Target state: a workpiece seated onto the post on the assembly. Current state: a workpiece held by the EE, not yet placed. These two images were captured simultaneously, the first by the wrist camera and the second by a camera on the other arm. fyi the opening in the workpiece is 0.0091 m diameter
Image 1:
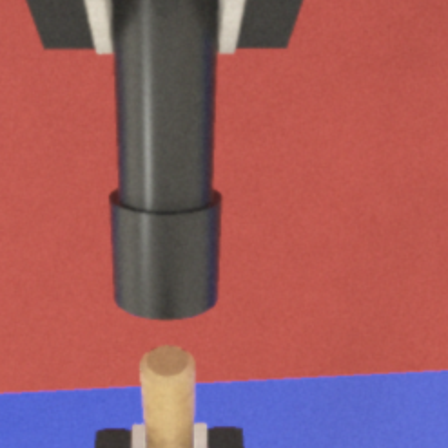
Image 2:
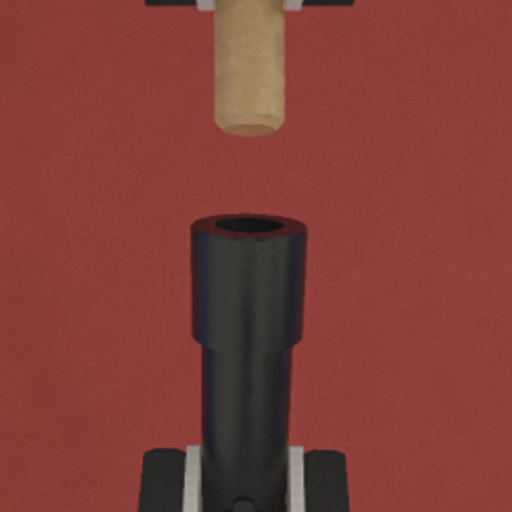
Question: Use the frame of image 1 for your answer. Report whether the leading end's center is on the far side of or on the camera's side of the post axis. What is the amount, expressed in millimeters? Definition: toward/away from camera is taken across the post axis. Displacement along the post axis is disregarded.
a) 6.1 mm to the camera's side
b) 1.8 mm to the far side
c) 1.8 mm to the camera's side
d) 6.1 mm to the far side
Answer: b
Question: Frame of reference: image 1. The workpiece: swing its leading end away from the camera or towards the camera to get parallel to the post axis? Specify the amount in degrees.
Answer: 18° away
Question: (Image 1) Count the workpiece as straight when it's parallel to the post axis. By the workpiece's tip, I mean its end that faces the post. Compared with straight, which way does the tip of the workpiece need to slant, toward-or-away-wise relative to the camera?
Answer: Away from the camera
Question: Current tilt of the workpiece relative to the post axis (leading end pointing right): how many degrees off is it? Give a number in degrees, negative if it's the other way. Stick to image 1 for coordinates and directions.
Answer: -1
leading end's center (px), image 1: [166, 298]
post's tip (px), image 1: [167, 360]
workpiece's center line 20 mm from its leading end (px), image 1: [165, 160]
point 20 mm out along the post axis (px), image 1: [164, 263]
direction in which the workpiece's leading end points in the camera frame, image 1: [-0.01, 0.83, 0.55]
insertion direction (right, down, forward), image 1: [0.00, 0.62, 0.79]
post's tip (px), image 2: [249, 130]
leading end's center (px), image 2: [249, 224]
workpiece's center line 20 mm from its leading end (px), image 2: [246, 365]
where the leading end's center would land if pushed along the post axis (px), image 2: [249, 133]
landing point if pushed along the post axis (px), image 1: [167, 352]
